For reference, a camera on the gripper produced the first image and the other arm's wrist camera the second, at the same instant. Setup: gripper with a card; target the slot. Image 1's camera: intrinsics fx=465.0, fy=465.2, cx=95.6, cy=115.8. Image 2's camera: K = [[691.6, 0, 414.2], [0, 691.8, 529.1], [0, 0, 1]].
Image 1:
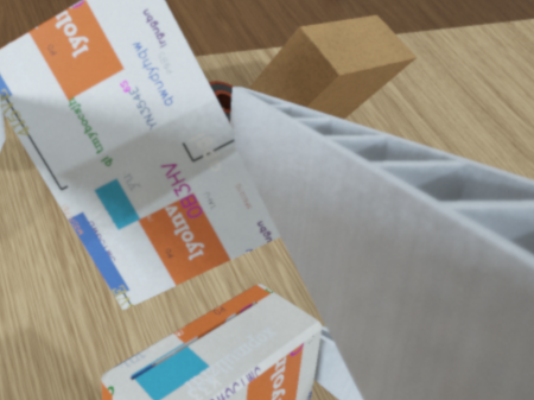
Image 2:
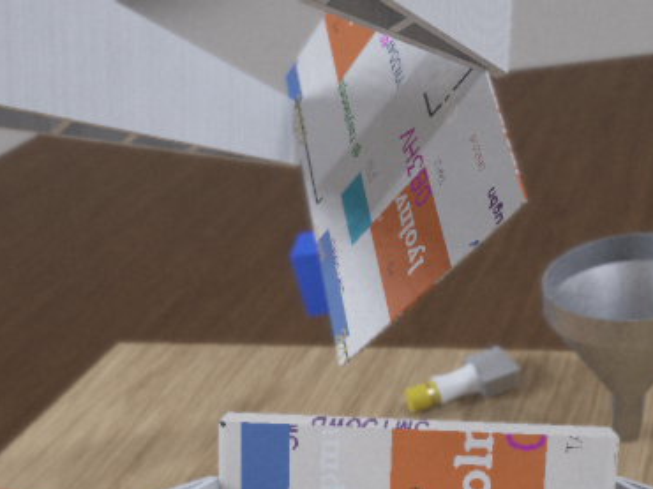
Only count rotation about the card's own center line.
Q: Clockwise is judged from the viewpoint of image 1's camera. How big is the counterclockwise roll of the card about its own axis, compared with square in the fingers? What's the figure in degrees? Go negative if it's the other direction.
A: -2
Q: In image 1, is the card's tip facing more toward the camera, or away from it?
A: Away
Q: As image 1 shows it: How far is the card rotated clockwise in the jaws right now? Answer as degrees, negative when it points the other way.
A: 2
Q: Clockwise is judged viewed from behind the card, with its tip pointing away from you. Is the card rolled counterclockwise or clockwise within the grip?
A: Clockwise
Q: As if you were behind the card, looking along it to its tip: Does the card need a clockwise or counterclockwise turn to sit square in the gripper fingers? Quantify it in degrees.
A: Counterclockwise, 2 deg
